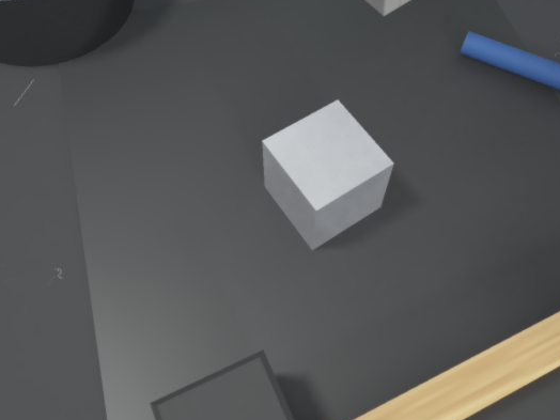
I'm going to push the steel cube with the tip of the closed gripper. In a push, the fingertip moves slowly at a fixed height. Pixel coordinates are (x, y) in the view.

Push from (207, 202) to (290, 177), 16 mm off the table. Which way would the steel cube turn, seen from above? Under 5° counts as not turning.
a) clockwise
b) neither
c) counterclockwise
a
